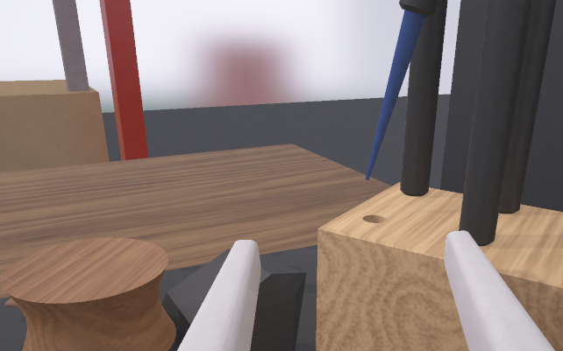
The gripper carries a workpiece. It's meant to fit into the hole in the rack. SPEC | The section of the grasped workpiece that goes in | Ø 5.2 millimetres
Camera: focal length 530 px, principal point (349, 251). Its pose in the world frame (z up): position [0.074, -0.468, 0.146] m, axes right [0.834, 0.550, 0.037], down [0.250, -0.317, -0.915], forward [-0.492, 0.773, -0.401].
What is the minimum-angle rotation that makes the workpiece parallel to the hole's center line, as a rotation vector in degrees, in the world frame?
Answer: [6, -11, 0]
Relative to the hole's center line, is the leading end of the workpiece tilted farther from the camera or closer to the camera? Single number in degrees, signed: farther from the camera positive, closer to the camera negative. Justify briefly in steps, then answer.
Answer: If it were straight, the workpiece would be seen about 74° from end-on
It's seen about 74° from end-on
Its upper end leans 74 - 74 = 0°
Answer: 0
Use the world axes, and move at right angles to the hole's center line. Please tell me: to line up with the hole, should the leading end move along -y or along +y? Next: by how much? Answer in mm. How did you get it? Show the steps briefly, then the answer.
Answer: Move right ≈ 2.5 mm, along [0.86, 0.51, 0.00]
Move farther from the camera ≈ -5.1 mm, along [-0.51, 0.86, 0.00]
y: 2.5 × 0.51 + -5.1 × 0.86 = -3.1 mm
Answer: 3.1 mm -y
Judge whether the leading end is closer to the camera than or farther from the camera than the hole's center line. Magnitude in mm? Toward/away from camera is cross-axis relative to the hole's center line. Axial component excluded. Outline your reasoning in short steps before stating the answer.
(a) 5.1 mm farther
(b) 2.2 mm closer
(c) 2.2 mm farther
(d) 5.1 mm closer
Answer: Leading end at (366, 179), hole at (374, 218)
Gap along the axis ≈ 9.0 mm
Pushed straight in, it lands at (365, 211)
Its miss has a component of 6.5 px farther from the camera
Scale that way ≈ 1.27 px/mm
Offset = 6.5 / 1.27 = 5.1 mm
Answer: a
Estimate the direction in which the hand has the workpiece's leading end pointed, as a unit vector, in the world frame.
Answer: [-0.19, -0.11, -0.98]
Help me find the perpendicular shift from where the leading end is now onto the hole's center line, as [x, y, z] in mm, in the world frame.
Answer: [4.8, -3.1, 0.0]
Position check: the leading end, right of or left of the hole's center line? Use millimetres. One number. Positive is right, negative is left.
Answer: -2.5
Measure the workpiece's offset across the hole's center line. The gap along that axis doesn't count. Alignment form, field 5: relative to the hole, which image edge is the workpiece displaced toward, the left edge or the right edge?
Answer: Left edge
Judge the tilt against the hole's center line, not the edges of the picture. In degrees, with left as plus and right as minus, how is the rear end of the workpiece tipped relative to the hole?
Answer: -13°
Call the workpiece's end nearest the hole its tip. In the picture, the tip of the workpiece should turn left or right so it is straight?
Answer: right
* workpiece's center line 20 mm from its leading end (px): (388, 104)
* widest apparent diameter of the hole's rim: 23 px
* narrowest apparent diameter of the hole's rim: 8 px
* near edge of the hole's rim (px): (374, 223)
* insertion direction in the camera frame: [-0.04, 0.92, 0.40]
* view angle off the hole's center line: 70 degrees
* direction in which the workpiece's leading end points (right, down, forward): [-0.26, 0.88, 0.40]
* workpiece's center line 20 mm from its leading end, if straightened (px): (370, 101)
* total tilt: 13 degrees
